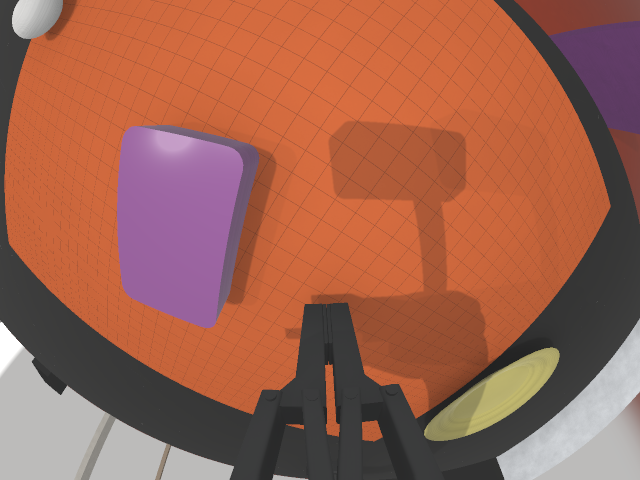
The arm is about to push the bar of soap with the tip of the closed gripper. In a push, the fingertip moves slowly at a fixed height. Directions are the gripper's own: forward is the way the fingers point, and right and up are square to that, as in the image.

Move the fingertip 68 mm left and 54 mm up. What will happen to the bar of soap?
It slides along with almost no turn.
